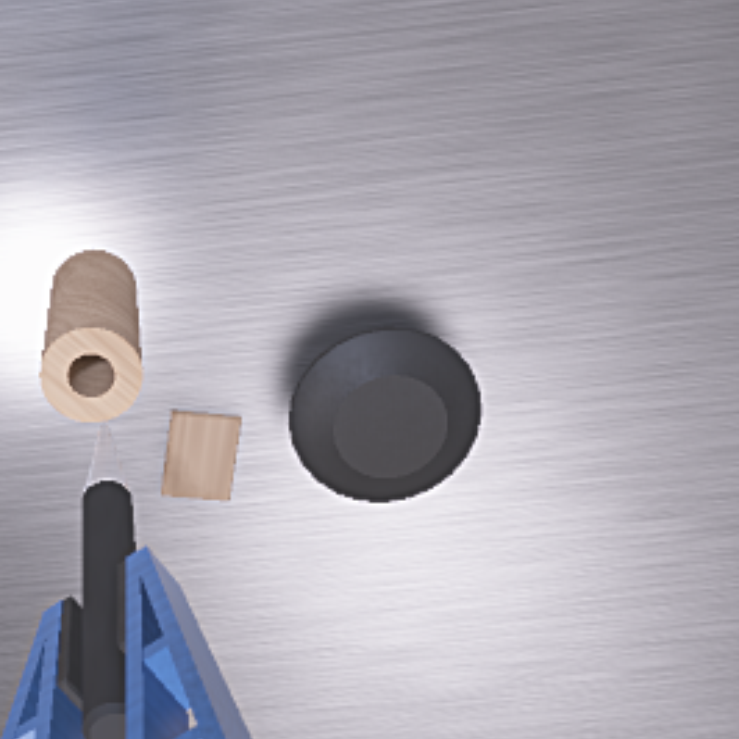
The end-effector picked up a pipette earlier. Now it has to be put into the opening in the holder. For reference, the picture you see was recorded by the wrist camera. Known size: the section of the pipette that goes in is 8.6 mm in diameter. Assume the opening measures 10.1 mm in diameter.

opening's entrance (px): x=91, y=375
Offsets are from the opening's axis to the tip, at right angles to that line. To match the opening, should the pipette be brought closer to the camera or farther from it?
Closer
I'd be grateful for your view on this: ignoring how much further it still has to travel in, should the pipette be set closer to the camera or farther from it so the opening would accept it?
closer
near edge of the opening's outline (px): x=91, y=353
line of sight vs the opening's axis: 23.7°
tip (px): x=104, y=427
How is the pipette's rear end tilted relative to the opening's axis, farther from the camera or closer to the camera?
farther
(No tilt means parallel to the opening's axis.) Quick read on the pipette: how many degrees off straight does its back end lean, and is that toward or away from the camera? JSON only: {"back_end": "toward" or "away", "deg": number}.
{"back_end": "away", "deg": 2.7}
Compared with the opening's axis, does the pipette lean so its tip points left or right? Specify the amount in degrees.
left, 1.2°
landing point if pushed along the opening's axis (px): x=104, y=392
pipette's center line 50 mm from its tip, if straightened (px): x=103, y=566
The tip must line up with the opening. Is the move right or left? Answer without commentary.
left
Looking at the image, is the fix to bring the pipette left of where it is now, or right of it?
The fix is to bring it left.
